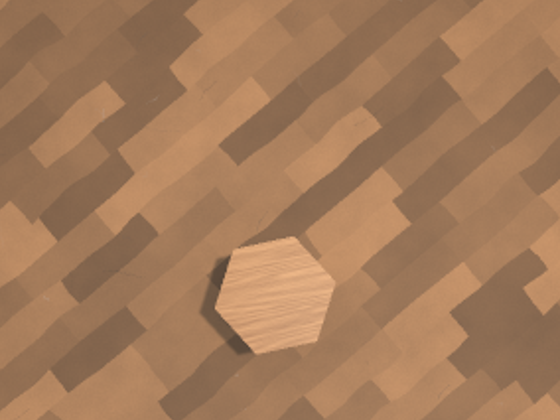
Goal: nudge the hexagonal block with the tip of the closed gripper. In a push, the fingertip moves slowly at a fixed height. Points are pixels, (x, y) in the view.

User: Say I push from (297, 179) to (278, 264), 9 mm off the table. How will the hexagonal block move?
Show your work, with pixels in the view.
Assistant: In the view, it goes mostly down.
The center of mass is at (272, 297).
The push's line passes through the center of mass.
Pushing down, through the center of mass, slides it with almost no turn.
Answer: It slides along with almost no turn.
